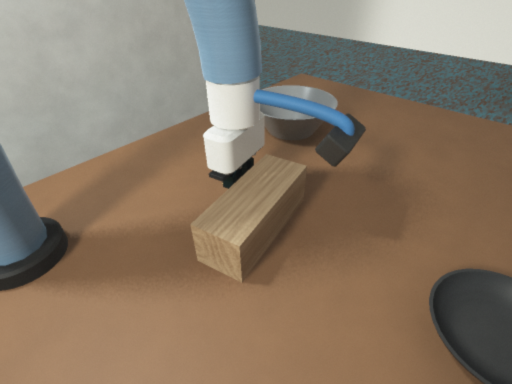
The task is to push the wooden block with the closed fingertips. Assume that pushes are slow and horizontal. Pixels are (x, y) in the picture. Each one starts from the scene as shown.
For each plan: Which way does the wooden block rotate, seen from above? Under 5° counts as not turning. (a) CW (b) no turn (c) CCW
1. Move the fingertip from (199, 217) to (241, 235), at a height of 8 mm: c
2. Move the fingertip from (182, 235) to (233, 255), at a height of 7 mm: c
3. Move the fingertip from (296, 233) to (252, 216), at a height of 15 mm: b
